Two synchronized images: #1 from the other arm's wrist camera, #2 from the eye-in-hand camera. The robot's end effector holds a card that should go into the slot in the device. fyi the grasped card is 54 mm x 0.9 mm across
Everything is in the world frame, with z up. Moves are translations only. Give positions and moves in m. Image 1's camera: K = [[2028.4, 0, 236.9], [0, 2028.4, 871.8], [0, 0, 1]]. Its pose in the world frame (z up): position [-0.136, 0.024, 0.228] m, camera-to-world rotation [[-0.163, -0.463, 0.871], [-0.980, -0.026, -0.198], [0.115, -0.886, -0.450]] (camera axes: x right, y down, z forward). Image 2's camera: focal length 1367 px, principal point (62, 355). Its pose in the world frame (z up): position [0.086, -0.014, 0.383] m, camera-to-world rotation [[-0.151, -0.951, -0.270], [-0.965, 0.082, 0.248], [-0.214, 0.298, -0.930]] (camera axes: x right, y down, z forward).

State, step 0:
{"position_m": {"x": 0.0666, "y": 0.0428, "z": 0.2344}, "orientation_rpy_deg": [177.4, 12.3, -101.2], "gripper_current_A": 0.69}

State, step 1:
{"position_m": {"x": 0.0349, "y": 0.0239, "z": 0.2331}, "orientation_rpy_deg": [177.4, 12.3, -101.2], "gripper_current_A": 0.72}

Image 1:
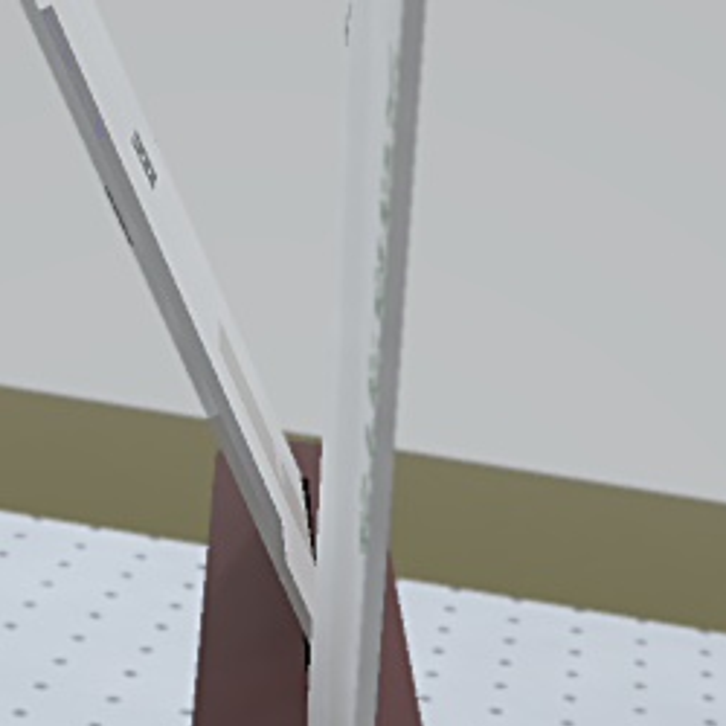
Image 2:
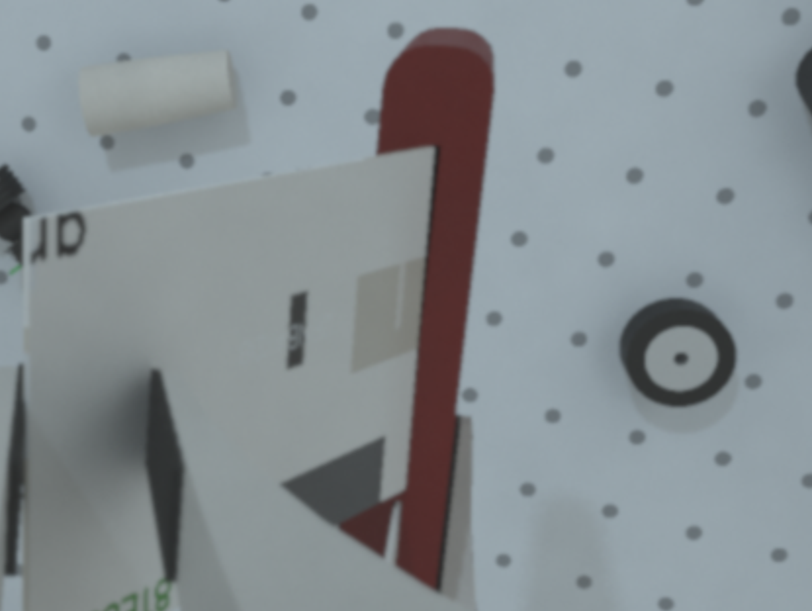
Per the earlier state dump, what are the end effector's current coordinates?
{"x": 0.0349, "y": 0.0239, "z": 0.2331}

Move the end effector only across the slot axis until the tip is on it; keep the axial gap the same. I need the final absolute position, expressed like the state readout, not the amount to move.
{"x": 0.0349, "y": 0.0239, "z": 0.2331}

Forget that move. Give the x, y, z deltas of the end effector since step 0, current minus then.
{"x": -0.0317, "y": -0.0189, "z": -0.0013}
